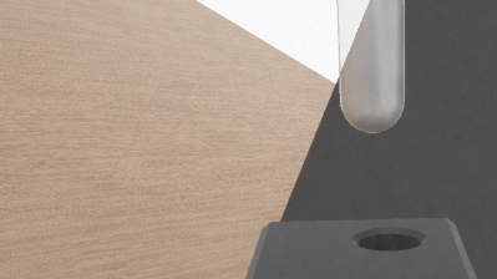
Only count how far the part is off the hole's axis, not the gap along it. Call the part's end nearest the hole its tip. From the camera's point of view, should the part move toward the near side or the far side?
Toward the far side.
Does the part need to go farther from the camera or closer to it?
Farther from the camera, by 2.6 mm.
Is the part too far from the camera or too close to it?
Too close to the camera, by 2.6 mm.
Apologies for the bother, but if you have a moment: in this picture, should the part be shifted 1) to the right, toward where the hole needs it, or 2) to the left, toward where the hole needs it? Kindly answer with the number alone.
1
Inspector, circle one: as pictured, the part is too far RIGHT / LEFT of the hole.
Left
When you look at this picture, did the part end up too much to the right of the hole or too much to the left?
left
